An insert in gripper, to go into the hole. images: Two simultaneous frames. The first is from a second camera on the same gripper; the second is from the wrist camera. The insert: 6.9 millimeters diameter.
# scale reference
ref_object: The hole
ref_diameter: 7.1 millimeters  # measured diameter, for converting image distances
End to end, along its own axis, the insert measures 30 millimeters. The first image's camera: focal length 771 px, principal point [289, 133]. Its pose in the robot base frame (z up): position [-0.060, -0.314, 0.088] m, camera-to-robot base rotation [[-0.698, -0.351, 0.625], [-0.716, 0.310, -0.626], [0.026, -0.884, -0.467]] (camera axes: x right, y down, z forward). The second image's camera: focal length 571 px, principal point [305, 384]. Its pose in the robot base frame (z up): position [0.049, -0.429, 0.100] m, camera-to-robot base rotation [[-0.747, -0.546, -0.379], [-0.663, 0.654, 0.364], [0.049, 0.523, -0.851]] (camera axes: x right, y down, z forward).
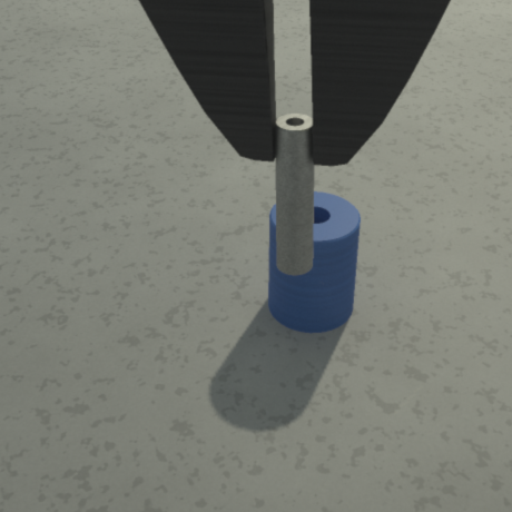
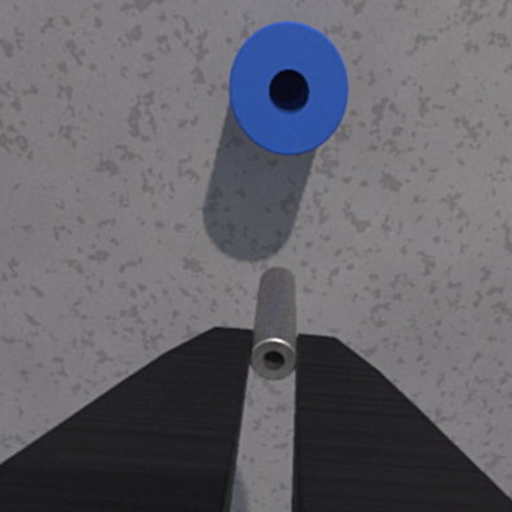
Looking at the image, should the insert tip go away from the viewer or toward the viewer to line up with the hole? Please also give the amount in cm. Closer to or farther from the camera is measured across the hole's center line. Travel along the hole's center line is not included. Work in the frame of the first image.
Away, 3.16 cm
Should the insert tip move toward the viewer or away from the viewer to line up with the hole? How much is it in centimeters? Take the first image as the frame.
Away, 3.16 cm
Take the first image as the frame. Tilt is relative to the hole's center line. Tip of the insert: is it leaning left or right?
Right.
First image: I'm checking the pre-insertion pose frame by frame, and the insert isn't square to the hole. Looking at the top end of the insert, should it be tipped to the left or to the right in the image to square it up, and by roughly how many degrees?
To the right, about 2°
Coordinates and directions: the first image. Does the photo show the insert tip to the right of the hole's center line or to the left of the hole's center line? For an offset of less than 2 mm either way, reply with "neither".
Left
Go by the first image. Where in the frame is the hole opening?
[315, 214]
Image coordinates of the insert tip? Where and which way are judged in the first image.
[294, 264]
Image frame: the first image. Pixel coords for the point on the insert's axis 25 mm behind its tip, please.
[295, 147]
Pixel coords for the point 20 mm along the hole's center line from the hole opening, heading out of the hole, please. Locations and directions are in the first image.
[318, 138]
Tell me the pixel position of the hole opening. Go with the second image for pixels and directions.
[289, 92]
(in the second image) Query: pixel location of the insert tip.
[277, 284]
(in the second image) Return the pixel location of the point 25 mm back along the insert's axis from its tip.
[274, 345]
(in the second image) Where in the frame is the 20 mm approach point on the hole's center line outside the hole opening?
[292, 104]
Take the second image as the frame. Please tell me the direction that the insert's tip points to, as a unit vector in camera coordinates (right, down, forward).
[-0.02, -0.52, 0.85]
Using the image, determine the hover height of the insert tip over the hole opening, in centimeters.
0.99 cm
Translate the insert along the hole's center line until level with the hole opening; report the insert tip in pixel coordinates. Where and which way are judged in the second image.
[277, 266]
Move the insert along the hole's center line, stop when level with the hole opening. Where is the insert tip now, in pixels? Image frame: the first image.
[293, 304]
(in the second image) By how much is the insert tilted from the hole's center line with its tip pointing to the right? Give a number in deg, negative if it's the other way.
2
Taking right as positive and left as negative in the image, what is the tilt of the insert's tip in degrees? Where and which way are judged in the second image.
2°
